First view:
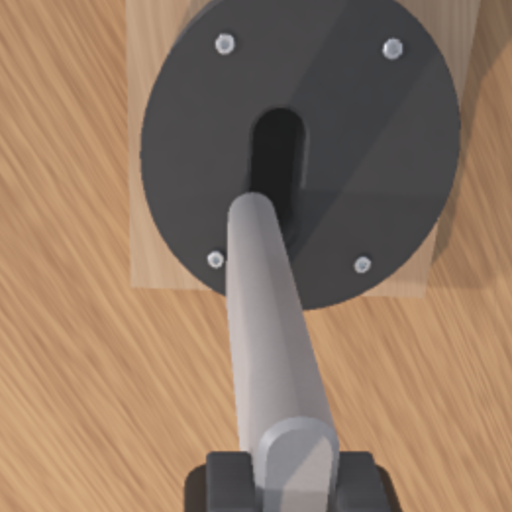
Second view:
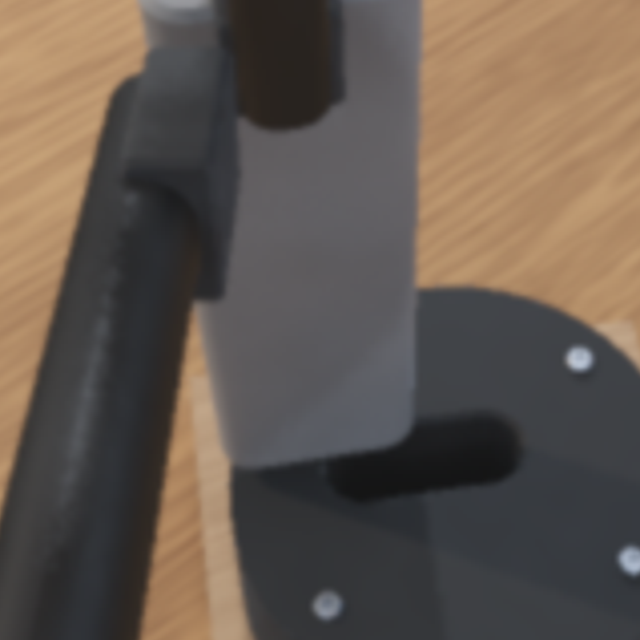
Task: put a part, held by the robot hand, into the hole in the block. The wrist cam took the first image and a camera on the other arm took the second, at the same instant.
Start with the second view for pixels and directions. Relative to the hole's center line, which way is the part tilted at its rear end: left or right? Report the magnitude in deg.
0°
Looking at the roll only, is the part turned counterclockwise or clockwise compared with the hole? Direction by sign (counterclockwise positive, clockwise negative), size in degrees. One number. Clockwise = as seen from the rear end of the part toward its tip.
1
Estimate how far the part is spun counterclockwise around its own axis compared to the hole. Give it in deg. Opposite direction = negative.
1
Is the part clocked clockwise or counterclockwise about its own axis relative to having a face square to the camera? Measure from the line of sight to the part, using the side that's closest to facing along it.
Counterclockwise
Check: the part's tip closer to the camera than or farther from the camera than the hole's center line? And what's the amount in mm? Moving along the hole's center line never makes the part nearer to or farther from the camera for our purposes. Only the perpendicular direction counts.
Farther, 3.0 mm
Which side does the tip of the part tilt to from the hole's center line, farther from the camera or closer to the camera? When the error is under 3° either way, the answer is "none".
none
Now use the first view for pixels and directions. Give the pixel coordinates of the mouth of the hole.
(275, 182)
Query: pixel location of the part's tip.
(249, 256)
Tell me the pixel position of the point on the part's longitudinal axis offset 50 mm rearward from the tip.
(263, 337)
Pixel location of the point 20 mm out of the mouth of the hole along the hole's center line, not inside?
(280, 204)
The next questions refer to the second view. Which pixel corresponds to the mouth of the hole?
(424, 455)
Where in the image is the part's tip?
(316, 429)
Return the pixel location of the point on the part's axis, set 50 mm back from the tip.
(304, 271)
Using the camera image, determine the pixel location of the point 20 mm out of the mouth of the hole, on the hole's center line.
(427, 395)
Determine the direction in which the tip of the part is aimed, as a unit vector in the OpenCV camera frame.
[0.00, 0.60, 0.80]
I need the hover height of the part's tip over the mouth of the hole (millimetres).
3.8 mm
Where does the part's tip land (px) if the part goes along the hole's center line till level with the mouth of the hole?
(317, 440)
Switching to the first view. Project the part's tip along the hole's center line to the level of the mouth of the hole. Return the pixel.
(249, 252)
